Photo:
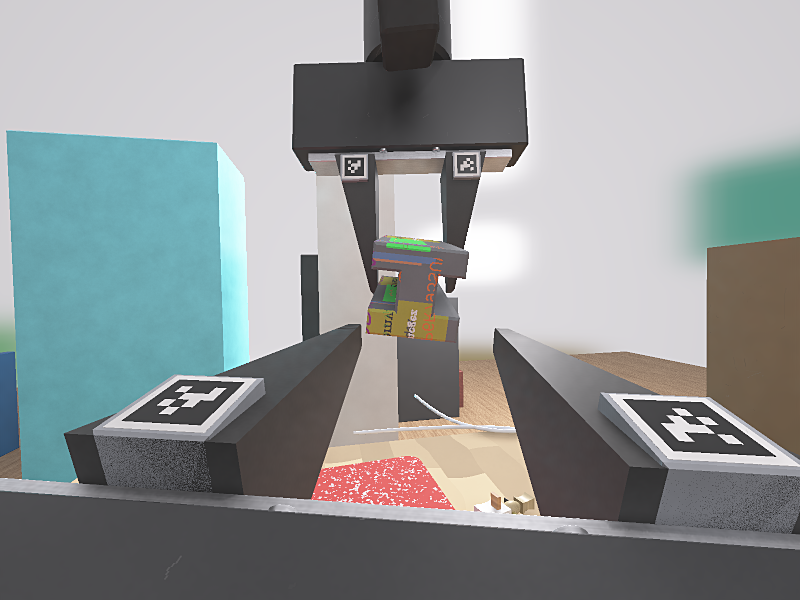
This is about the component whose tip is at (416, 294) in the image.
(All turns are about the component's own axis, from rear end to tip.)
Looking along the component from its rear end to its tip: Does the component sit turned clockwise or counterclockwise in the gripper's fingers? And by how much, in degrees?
Counterclockwise, 7°
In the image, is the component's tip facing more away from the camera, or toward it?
Toward
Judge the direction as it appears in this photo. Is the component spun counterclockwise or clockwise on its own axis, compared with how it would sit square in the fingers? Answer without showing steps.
Clockwise
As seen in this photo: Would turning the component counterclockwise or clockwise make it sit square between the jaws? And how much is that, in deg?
Counterclockwise, 7°
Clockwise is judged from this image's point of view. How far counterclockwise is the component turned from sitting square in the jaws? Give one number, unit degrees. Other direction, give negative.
-7
